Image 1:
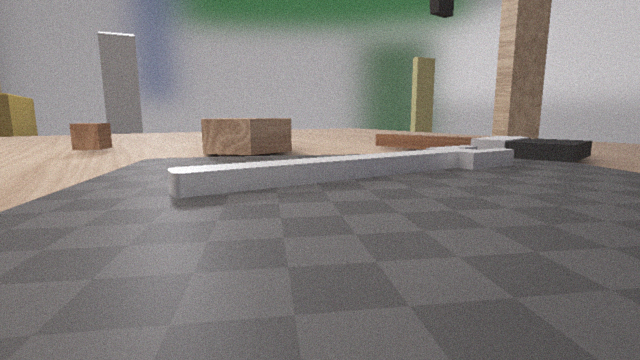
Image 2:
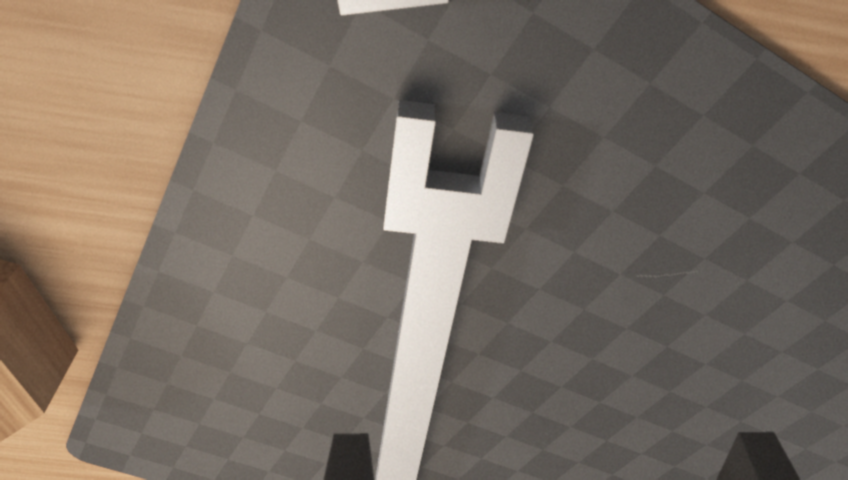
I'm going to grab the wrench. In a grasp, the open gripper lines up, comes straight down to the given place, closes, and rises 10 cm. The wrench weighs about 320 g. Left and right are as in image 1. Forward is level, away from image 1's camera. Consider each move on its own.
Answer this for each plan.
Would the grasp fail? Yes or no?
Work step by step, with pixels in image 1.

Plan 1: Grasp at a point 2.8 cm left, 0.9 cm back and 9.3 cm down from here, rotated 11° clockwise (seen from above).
Open fingertips: (408, 156) and (499, 170)
Their height above the table: 0.4 cm
Way in: clear.
The fingers overlap it by 0.6 cm from their tips.
Width at the pads: 1.7 cm
Once gripped, the pads press on it head-on.
Weight: about 320 g
Center of mass: (381, 164), 4.3 cm horizontally from the middle of where it's gripped
The pads can hold that.
Answer: No

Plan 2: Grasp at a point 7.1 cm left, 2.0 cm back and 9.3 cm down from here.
Open fingertips: (337, 159) and (431, 172)
Their height above the table: 0.4 cm
Way in: clear.
The fingers overlap it by 0.6 cm from their tips.
Width at the pads: 1.9 cm
Once gripped, the pads press on it head-on.
Weight: about 320 g
Center of mass: (381, 164), 0.1 cm horizontally from the middle of where it's gripped
The pads can hold that.
Answer: No

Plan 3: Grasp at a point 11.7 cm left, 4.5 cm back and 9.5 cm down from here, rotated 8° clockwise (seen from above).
Open fingertips: (267, 167) and (332, 187)
Their height above the table: 0.2 cm
Way in: clear.
The fingers overlap it by 0.8 cm from their tips.
Width at the pads: 1.7 cm
Once gripped, the pads press on it head-on.
Weight: about 320 g
Center of mass: (381, 164), 5.3 cm horizontally from the middle of where it's gripped
The pads can hold that.
Answer: No

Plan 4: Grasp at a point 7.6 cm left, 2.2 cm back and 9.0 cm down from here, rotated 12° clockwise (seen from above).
Open fingertips: (340, 155) and (412, 169)
Their height above the table: 0.6 cm
Way in: clear.
The fingers overlap it by 0.4 cm from their tips.
Width at the pads: 1.7 cm
Once gripped, the pads press on it head-on.
Weight: about 320 g
Center of mass: (381, 164), 0.7 cm horizontally from the middle of where it's gripped
The pads can hold that.
Answer: No

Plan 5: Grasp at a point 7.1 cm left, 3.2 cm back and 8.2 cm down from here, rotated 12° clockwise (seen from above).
Open fingertips: (348, 143) and (430, 153)
Their height above the table: 1.5 cm
Way in: clear.
Between the pads: nothing. They close 0.5 cm short of it.
Answer: Yes

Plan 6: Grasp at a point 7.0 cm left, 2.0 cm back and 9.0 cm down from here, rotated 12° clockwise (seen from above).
Open fingertips: (349, 154) and (425, 168)
Their height above the table: 0.7 cm
Way in: clear.
The fingers overlap it by 0.3 cm from their tips.
Width at the pads: 1.7 cm
Once gripped, the pads press on it head-on.
Weight: about 320 g
Center of mass: (381, 164), 0.0 cm horizontally from the middle of where it's gripped
The pads can hold that.
Answer: No
